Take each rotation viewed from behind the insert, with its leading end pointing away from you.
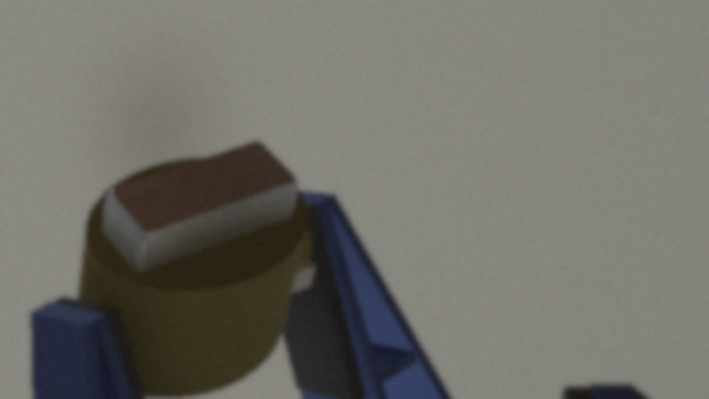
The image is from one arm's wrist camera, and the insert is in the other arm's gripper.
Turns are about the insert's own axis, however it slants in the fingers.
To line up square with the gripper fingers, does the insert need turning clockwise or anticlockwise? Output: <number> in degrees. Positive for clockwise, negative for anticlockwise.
8
